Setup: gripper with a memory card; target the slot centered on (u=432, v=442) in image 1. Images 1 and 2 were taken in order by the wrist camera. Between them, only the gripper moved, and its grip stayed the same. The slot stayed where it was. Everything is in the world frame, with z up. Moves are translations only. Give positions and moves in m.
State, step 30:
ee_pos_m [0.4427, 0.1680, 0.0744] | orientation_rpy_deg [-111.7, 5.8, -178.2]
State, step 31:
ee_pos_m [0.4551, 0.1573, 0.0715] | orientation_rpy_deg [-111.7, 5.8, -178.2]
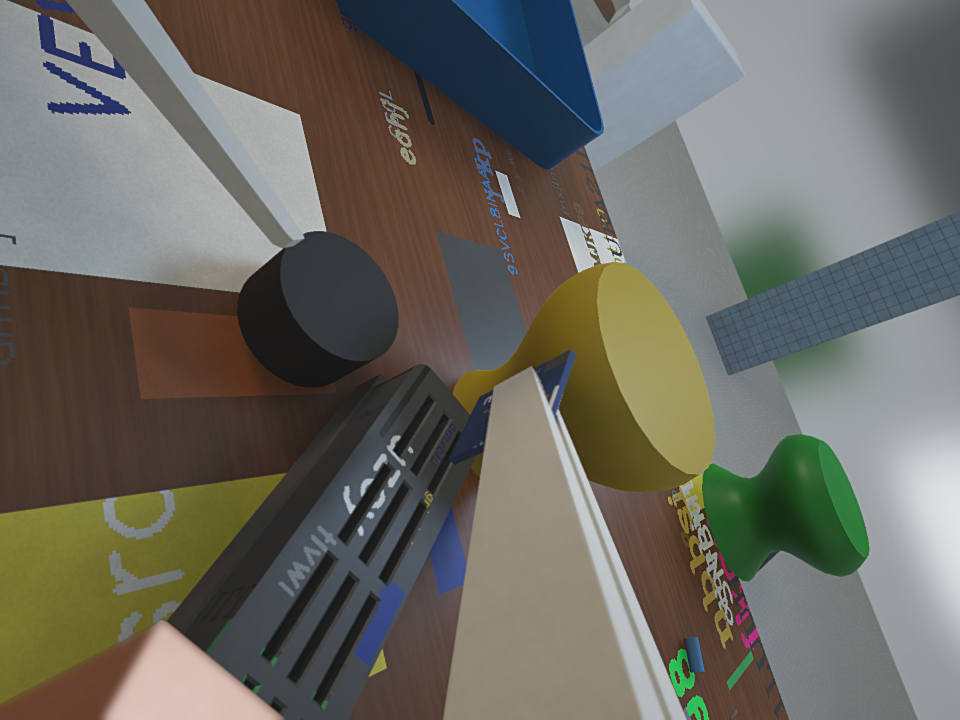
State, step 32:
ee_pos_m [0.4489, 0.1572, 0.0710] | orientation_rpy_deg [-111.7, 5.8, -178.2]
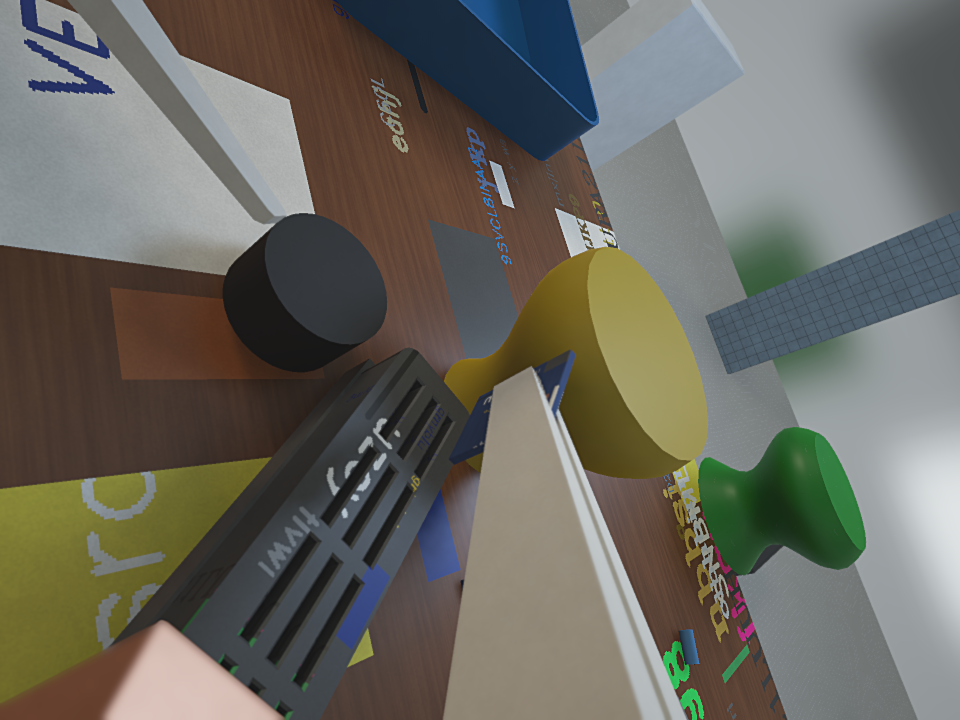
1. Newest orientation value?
[-111.7, 5.8, -178.2]
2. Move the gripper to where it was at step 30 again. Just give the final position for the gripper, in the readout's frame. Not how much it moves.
[0.4427, 0.1680, 0.0744]
